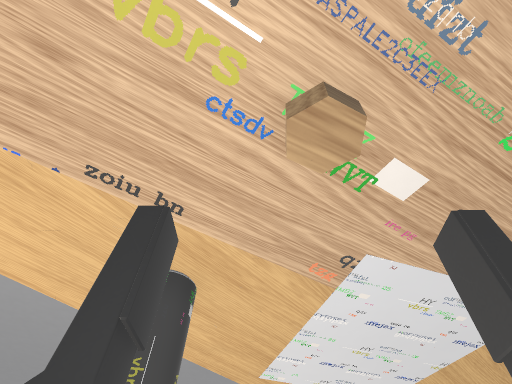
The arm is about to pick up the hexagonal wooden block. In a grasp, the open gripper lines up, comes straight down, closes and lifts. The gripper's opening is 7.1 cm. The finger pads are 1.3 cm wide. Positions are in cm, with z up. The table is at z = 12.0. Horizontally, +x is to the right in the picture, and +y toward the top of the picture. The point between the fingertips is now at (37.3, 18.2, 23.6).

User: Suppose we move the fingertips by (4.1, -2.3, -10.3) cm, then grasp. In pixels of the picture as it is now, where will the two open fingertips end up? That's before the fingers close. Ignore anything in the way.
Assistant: (296, 126) and (422, 127)

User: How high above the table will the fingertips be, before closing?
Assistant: 1.3 cm

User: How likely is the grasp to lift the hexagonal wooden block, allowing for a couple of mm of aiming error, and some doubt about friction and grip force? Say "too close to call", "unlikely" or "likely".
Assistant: unlikely

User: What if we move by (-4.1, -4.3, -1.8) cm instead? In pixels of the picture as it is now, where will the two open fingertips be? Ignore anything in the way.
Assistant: (104, 264) and (277, 267)

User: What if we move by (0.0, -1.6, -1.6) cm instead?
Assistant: (193, 223) and (402, 226)
